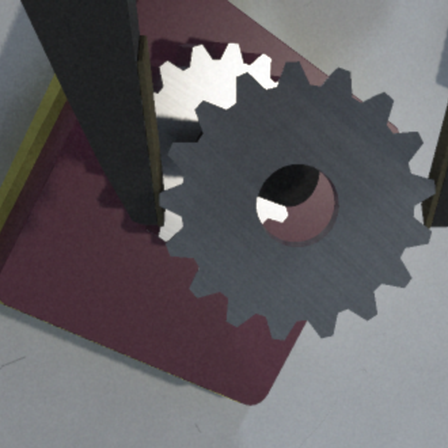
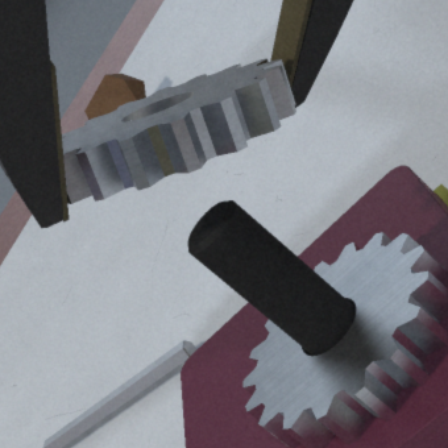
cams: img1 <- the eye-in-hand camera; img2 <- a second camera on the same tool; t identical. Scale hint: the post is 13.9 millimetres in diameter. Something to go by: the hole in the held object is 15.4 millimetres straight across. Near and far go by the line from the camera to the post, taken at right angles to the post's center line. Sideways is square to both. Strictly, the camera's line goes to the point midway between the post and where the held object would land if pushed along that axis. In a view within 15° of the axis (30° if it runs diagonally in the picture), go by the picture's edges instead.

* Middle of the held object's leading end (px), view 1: [295, 202]
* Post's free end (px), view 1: [294, 175]
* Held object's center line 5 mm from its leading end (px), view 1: [296, 204]
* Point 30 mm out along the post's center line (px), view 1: [375, 200]
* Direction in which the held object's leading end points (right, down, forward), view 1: [-0.02, -0.23, 0.97]
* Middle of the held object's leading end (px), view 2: [173, 150]
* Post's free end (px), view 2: [207, 223]
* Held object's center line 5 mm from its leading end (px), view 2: [164, 126]
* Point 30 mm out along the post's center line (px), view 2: [94, 127]
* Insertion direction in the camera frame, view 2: [0.75, 0.59, 0.30]
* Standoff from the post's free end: 0.0141 m
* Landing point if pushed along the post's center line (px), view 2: [223, 193]
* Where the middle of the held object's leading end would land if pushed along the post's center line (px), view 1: [261, 190]

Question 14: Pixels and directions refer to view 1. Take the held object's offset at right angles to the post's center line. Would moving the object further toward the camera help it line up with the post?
No

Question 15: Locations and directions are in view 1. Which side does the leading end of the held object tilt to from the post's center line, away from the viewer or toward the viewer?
Away

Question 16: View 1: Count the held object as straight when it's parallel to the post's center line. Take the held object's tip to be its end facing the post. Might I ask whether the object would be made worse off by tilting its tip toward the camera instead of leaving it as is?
No

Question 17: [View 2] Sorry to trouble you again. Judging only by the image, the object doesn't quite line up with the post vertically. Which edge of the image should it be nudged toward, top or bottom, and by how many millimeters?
Bottom, 6.7 mm

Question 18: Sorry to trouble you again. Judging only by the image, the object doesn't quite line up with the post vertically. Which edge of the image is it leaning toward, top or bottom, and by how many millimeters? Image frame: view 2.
Top, 6.7 mm
